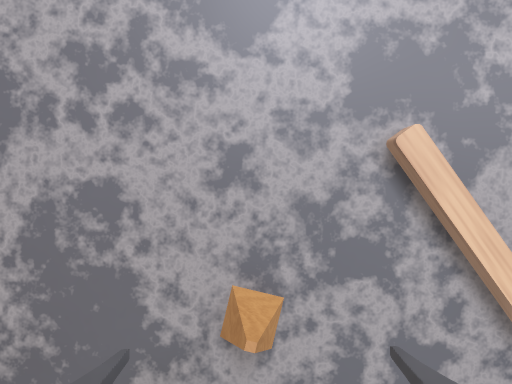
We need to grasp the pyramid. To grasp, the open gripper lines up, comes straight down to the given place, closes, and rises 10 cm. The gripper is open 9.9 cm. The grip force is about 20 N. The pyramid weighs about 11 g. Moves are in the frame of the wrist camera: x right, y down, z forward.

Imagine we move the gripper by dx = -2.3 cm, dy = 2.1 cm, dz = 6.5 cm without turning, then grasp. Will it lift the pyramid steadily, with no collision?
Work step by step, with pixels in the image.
Open fingertips: [131, 335] and [303, 333]
Their height above the table: 2.4 cm
Way in: clear.
The fingers overlap it by 1.5 cm from their tips.
Width at the pads: 1.8 cm
Once gripped, the pads press on it about 25° from head-on.
Weight: about 11 g
Center of mass: [251, 324], 0.0 cm horizontally from the middle of where it's gripped
The pads can hold that.
Answer: Yes

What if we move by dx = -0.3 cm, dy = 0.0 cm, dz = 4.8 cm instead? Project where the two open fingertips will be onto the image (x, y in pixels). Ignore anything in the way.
[158, 309] and [347, 307]

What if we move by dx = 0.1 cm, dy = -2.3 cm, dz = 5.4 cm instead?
[168, 262] and [351, 260]

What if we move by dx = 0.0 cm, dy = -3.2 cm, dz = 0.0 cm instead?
[129, 269] and [390, 266]

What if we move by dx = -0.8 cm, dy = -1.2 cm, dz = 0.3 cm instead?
[111, 318] and [366, 315]

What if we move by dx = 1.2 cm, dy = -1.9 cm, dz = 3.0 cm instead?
[179, 282] and [390, 280]

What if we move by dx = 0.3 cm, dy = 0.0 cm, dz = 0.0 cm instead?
[137, 353] and [398, 350]

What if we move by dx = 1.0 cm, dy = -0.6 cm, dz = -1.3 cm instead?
[145, 354] and [435, 351]

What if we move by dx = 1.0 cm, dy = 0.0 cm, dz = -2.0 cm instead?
[138, 381] and [446, 378]
